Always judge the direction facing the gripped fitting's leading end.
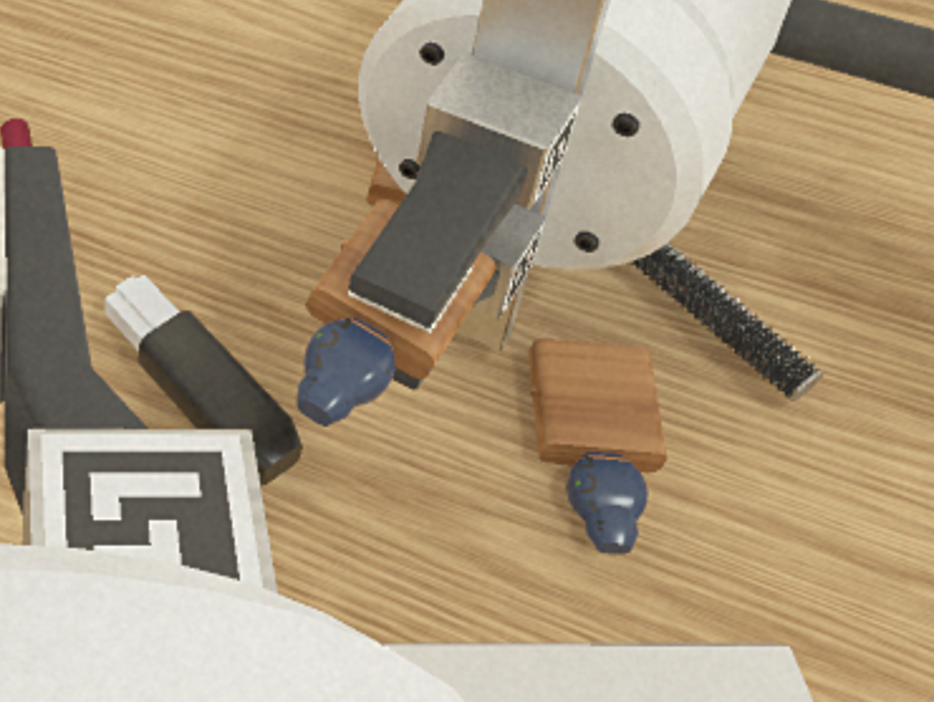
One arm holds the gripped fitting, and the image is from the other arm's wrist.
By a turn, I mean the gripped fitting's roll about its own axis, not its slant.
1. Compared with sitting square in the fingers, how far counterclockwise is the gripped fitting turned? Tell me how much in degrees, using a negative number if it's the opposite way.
-10
